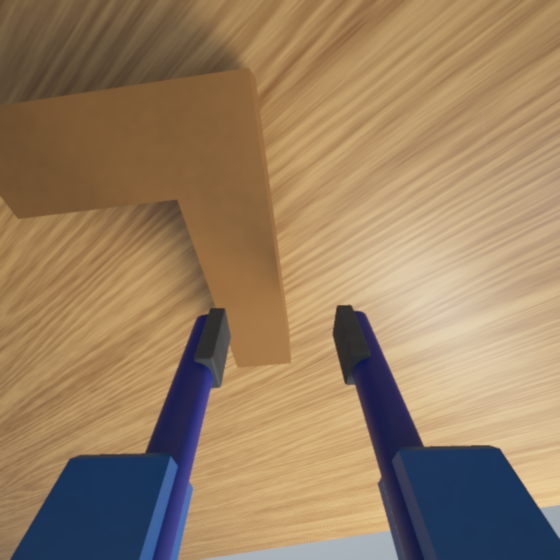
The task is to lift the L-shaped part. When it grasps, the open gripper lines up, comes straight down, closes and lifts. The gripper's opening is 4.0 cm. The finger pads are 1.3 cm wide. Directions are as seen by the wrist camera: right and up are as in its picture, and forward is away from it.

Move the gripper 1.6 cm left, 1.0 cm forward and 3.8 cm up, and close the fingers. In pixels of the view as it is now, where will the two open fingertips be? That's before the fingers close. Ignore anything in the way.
(195, 228) and (290, 226)

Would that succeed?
Yes.
